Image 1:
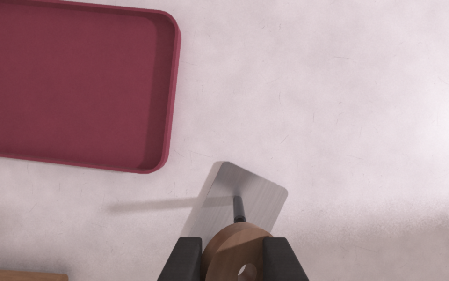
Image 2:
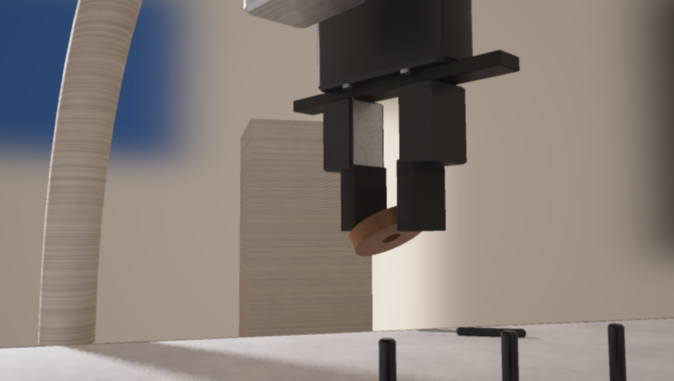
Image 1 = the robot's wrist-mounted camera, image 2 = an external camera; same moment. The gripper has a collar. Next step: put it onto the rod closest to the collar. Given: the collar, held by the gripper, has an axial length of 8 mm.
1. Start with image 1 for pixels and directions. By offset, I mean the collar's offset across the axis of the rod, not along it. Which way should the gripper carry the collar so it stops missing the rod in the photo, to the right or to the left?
It should carry it to the right.

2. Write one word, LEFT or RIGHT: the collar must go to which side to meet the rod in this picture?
RIGHT

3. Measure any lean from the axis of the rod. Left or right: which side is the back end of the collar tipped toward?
Right

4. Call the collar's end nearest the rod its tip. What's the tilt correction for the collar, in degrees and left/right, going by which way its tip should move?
29° right

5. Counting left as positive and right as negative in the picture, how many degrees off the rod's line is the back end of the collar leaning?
-29°
